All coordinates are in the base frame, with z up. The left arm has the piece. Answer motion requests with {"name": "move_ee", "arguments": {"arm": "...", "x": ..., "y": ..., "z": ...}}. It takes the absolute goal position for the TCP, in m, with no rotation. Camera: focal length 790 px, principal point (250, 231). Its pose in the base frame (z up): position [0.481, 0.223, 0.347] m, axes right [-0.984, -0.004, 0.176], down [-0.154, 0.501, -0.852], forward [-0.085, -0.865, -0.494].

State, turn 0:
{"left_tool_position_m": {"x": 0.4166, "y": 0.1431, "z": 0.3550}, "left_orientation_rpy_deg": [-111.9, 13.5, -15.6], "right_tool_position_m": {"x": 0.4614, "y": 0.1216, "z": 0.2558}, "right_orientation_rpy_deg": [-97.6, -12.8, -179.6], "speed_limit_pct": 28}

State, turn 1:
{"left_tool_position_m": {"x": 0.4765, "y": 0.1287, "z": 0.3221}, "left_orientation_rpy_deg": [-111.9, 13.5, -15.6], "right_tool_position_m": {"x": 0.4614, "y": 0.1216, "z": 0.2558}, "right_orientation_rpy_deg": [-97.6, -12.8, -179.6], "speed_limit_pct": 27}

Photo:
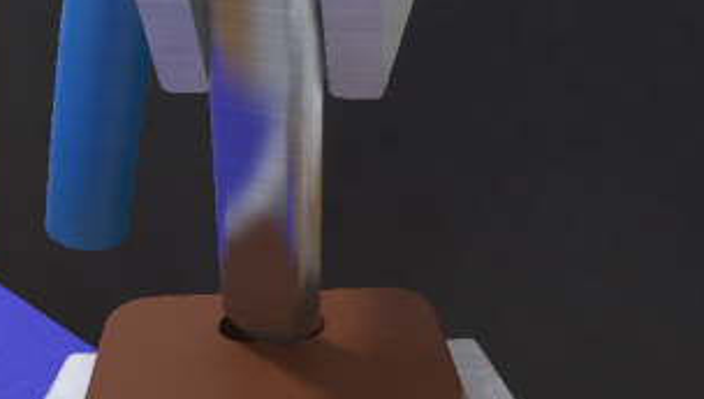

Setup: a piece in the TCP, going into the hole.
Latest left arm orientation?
[-111.9, 13.5, -15.6]

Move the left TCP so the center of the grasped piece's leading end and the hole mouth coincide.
{"name": "move_ee", "arguments": {"arm": "left", "x": 0.4762, "y": 0.1257, "z": 0.3217}}
